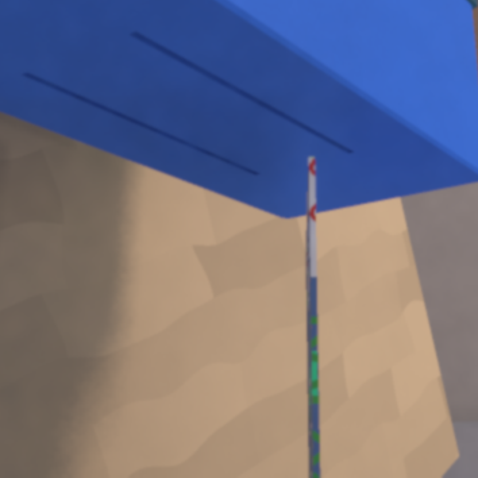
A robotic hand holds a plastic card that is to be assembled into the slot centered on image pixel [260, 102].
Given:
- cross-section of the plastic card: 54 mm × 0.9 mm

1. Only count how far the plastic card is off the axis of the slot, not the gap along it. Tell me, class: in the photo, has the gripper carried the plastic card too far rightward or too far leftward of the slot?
It has carried it too far rightward.

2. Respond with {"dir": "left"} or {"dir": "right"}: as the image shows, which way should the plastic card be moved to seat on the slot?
{"dir": "left"}

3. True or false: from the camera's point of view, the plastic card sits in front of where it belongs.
False
